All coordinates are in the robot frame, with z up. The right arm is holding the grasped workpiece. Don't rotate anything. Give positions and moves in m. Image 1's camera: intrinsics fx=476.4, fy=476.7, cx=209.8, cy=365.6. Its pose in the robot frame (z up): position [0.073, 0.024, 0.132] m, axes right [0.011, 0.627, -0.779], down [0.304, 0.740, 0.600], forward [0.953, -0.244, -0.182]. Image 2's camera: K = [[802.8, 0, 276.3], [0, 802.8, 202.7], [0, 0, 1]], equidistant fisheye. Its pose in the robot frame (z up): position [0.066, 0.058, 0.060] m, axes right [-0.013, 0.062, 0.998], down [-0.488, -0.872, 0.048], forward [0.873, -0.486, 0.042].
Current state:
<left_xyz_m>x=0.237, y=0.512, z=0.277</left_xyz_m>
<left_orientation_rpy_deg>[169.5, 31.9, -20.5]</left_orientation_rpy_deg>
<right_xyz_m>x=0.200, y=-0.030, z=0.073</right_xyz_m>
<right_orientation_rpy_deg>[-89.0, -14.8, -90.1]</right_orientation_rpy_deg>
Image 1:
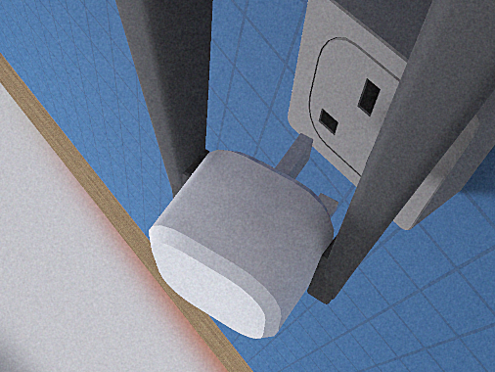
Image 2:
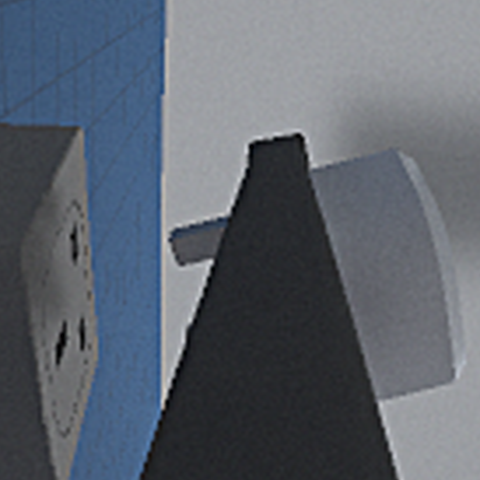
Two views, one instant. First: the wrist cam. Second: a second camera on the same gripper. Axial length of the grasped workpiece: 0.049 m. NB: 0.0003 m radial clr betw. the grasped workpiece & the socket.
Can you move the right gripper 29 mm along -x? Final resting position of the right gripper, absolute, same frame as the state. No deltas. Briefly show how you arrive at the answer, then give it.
Now at x=0.200, y=-0.030, z=0.073
Move by x=-0.029, y=0.000, z=0.000
x: 0.200 - 0.029 = 0.171
y: -0.030 + 0.000 = -0.030
z: 0.073 + 0.000 = 0.073
Answer: x=0.171, y=-0.030, z=0.073

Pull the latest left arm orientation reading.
[169.5, 31.9, -20.5]
